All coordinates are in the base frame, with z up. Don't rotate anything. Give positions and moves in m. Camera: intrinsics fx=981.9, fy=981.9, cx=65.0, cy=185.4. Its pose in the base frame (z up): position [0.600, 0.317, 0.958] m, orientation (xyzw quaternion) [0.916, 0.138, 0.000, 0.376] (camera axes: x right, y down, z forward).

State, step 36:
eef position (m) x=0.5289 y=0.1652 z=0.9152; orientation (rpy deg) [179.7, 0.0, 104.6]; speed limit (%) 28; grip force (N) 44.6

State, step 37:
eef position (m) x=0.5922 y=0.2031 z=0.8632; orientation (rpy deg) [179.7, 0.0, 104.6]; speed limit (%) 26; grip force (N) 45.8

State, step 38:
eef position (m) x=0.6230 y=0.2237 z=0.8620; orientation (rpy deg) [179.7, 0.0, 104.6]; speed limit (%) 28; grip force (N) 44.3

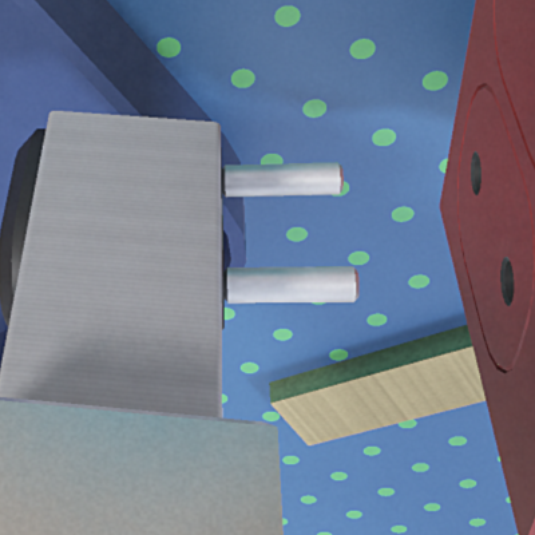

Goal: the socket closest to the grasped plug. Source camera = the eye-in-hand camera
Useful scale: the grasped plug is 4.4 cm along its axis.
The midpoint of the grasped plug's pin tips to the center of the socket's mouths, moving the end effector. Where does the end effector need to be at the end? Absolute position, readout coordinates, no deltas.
x=0.6390 y=0.2303 z=0.8618
